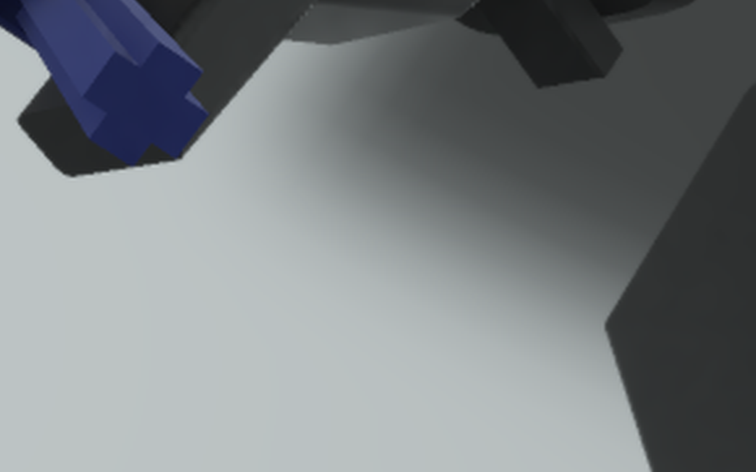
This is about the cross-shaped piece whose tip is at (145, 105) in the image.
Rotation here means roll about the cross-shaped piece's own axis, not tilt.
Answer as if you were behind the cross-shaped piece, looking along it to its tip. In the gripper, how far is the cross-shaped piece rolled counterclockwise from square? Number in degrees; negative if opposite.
-16
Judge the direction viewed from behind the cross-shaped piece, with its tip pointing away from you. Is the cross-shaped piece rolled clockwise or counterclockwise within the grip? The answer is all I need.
Clockwise
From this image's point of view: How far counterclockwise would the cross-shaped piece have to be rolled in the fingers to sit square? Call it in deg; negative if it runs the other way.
-16
